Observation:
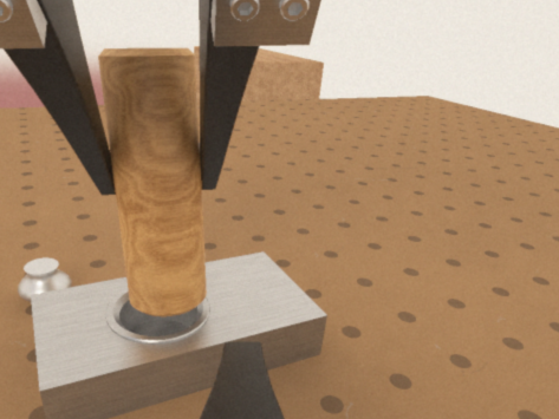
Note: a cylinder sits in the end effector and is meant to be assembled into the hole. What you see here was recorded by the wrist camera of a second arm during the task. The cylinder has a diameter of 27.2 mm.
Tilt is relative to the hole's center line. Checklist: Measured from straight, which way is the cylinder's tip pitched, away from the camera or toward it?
The tip is pitched 5.2° toward the camera.

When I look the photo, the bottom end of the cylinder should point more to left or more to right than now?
left

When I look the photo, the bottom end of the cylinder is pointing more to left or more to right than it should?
right

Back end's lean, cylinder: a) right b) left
b

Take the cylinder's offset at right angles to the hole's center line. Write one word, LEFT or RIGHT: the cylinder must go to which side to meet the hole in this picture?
LEFT

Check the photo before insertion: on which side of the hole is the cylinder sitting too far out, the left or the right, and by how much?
The right, 3.7 mm

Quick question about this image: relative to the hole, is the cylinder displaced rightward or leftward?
It's displaced rightward.
